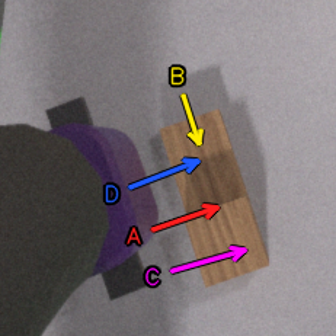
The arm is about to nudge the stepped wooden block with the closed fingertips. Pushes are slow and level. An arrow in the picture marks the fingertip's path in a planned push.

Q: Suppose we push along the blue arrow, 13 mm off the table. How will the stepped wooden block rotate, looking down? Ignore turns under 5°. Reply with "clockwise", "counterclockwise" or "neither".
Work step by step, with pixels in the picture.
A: The push goes from [130, 187] to [197, 161].
In the picture, it goes mostly right.
The center of mass is at [218, 207].
The push's line passes above the center of mass.
Pushing right, above the center of mass, turns it clockwise.
Answer: clockwise
